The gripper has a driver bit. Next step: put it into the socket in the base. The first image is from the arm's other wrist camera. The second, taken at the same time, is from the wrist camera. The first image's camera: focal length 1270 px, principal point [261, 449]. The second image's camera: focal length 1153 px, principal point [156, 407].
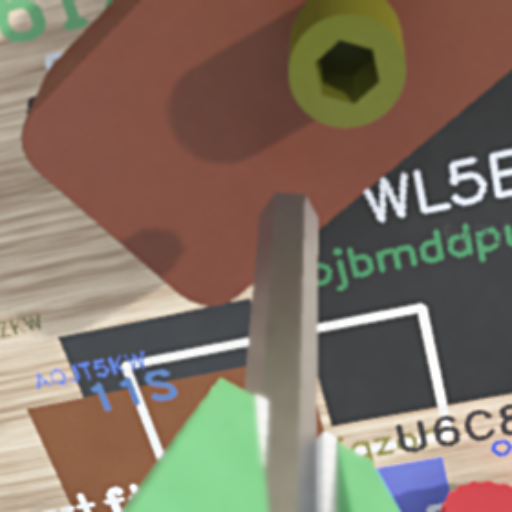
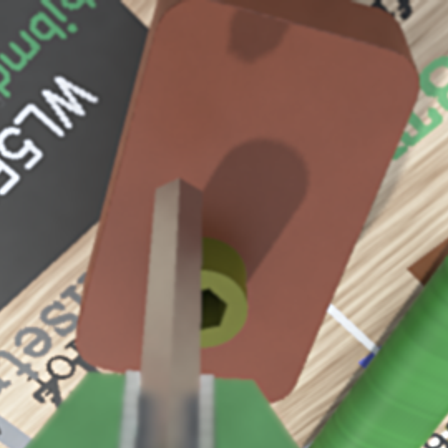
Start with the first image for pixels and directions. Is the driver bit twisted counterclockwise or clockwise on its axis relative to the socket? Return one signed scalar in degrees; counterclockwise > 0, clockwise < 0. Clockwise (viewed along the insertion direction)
+12.8

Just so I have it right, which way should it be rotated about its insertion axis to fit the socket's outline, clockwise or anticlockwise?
Clockwise

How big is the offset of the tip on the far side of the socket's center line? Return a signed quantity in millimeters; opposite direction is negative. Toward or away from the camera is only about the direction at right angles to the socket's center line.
+20.0

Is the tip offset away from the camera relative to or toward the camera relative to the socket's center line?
Away

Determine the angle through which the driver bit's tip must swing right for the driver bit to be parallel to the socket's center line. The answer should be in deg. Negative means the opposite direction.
0.0

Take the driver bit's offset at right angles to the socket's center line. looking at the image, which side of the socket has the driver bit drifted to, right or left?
left

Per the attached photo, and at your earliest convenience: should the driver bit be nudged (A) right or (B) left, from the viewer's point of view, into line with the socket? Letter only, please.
A

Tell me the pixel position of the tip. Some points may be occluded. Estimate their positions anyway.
[288, 214]

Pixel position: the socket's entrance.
[347, 72]

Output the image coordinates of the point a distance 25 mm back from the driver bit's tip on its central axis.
[284, 309]

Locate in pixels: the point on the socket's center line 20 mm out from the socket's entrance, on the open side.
[349, 137]

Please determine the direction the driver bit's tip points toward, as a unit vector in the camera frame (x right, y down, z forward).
[0.04, -0.62, 0.79]

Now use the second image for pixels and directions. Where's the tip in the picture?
[178, 200]

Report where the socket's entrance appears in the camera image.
[201, 310]

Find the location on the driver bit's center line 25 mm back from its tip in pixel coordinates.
[174, 286]

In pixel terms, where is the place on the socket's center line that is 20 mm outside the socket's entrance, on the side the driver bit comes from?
[200, 381]

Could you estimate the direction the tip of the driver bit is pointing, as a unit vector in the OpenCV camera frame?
[0.04, -0.62, 0.79]

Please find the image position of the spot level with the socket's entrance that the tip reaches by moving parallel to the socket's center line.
[178, 196]

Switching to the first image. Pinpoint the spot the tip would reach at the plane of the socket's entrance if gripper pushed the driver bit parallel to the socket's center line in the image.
[288, 210]

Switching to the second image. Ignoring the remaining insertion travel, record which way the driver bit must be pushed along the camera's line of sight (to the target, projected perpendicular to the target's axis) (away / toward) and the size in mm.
Away, 21.0 mm

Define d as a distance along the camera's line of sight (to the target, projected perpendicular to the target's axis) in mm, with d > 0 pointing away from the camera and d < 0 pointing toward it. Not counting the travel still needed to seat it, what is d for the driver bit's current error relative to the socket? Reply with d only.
-21.0
